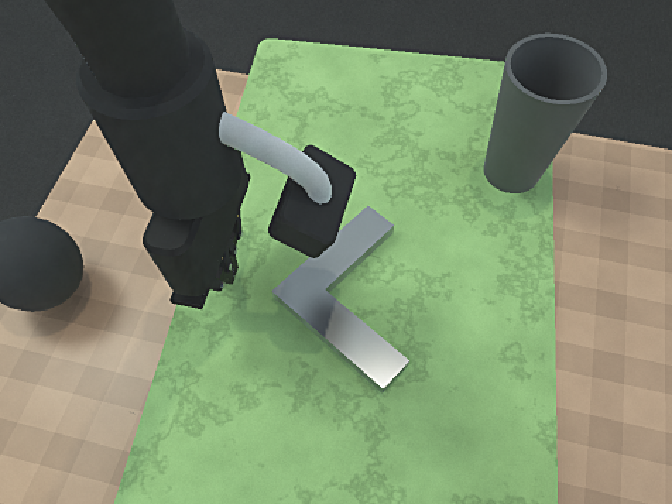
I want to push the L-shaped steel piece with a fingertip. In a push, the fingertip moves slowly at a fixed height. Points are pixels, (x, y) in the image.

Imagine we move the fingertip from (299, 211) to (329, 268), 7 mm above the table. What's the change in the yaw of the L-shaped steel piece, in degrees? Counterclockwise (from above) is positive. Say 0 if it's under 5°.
0
